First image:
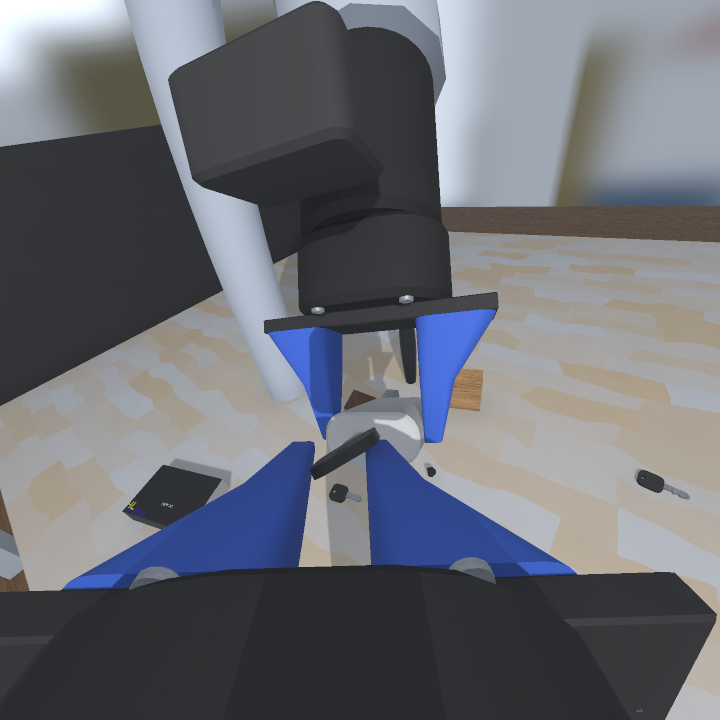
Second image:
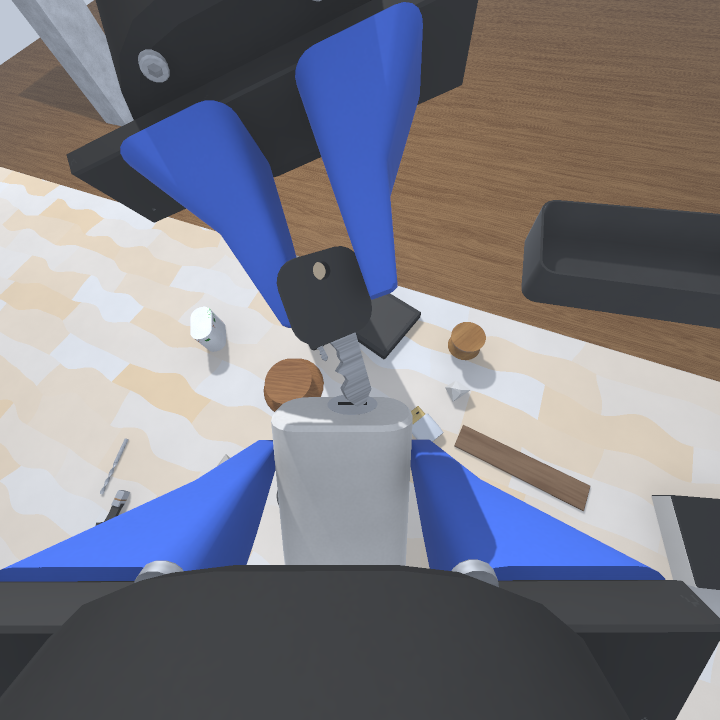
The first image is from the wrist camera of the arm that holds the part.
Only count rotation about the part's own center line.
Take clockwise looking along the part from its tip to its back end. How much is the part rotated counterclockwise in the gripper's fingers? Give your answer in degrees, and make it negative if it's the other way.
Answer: -29
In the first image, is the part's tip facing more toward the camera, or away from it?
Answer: away
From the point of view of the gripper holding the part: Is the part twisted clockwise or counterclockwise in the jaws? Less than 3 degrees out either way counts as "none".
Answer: counterclockwise
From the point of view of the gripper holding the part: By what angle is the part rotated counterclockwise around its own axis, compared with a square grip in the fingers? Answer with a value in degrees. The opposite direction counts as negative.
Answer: 29
